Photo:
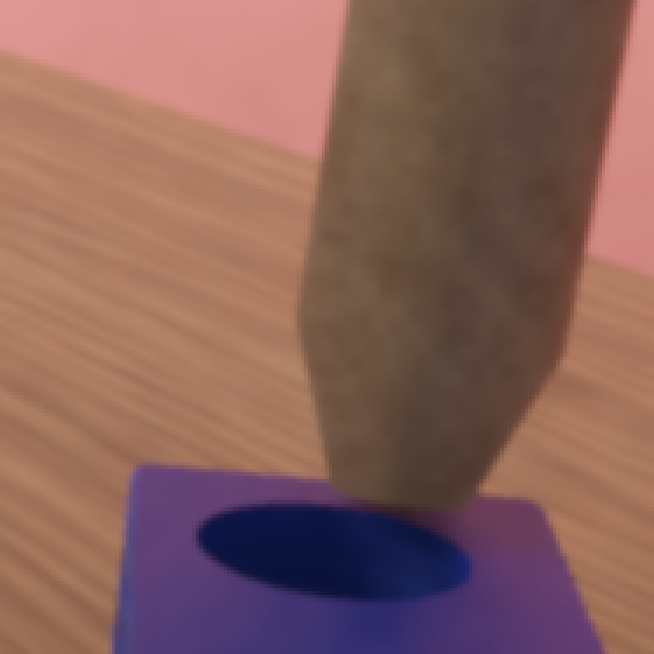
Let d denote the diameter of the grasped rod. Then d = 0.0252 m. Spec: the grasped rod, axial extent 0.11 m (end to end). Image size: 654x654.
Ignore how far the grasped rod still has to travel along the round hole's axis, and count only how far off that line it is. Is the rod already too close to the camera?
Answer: No
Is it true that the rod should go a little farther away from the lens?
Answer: No
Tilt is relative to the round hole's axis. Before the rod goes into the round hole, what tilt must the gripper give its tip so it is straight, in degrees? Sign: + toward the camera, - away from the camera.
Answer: -9°
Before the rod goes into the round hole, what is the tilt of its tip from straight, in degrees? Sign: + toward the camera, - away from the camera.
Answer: +9°
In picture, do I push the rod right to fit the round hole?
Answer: No
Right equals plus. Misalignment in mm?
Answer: 5.3 mm
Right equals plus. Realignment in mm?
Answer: -5.3 mm
